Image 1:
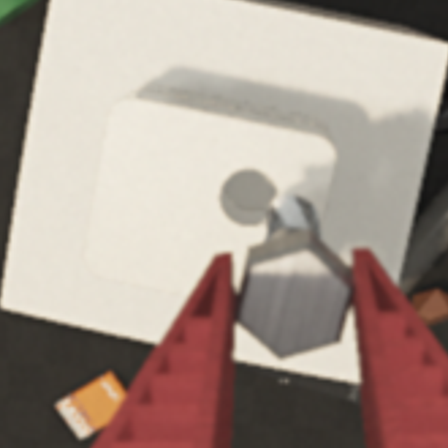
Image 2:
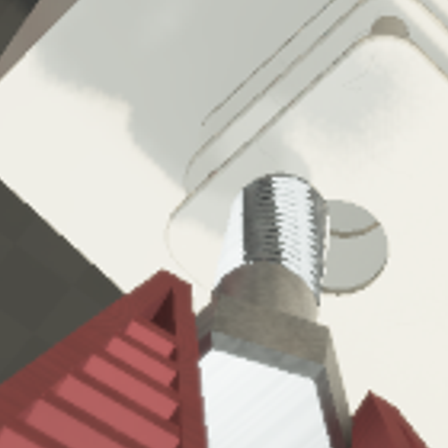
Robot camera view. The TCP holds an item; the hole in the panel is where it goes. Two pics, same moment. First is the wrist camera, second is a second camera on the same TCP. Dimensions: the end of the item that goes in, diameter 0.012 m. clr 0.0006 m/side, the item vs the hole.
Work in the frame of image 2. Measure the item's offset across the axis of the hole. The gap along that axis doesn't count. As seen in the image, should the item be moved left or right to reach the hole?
Right
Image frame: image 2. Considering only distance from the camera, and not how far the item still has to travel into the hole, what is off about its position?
It is too close to the camera
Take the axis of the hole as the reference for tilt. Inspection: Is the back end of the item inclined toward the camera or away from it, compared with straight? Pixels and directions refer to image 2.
The back end is inclined 2° toward the camera.
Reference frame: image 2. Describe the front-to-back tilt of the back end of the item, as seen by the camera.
Leaning toward the camera
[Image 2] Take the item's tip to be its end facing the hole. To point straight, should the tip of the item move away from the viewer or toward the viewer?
toward
